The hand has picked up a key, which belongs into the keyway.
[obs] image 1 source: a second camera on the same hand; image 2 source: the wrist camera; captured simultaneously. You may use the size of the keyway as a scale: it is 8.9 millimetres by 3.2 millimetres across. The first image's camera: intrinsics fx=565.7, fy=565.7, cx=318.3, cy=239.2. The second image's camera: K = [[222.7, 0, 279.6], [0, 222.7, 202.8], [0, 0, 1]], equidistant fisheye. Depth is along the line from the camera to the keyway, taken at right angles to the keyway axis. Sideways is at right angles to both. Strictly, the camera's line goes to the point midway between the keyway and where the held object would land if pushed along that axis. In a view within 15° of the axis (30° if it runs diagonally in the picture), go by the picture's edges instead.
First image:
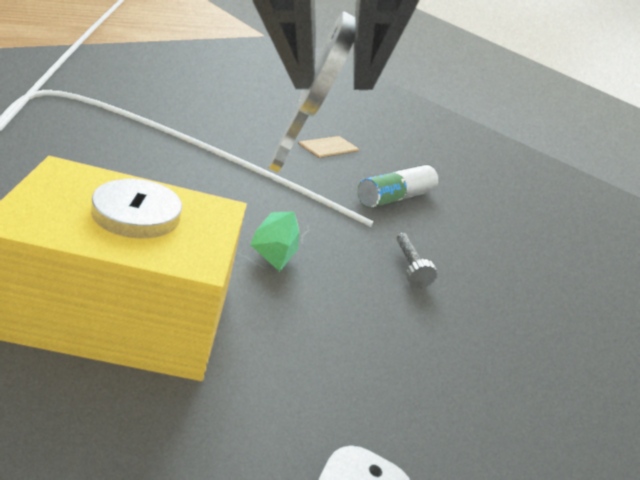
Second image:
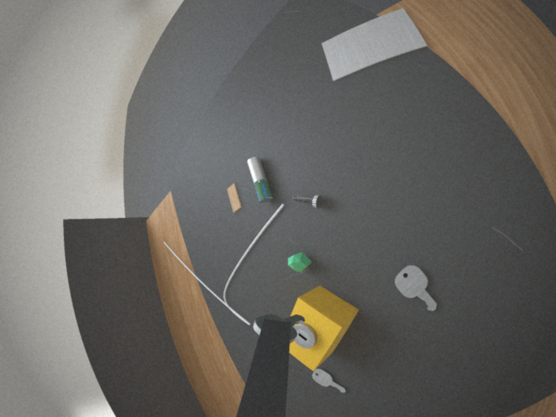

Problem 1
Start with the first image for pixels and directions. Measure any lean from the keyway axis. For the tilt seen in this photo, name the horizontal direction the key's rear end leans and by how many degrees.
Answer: Right, 12°
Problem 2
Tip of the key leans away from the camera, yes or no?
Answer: Yes
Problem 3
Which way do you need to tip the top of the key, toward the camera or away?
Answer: away
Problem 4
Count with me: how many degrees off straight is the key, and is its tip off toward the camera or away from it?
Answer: 2 degrees, away from the camera.
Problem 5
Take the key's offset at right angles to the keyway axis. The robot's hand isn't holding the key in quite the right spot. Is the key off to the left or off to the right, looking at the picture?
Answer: It's off to the right.
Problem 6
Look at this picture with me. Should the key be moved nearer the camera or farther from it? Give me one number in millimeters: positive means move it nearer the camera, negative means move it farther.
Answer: -4.0 mm
